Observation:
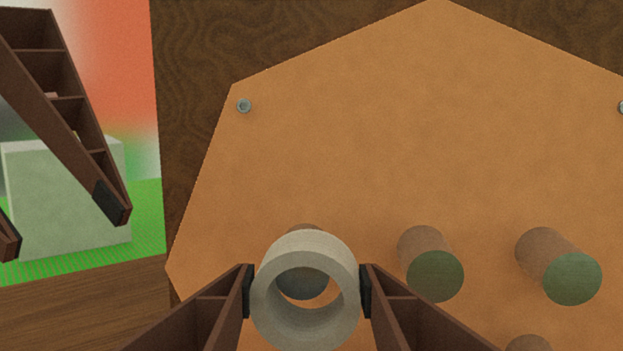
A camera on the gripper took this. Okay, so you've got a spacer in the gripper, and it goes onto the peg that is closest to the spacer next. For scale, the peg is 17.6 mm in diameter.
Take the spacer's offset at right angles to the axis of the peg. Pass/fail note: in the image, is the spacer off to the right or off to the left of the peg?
Off to the right
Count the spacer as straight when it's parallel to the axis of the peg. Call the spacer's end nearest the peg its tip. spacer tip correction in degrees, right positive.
-2
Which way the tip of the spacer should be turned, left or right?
It should be turned to the left.
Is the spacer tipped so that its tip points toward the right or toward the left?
Its tip points toward the right.
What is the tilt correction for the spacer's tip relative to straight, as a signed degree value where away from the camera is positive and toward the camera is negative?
-2°
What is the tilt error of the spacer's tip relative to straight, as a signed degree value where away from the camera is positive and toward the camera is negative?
+2°
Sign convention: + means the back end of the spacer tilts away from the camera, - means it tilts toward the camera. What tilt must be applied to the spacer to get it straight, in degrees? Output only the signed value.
+2
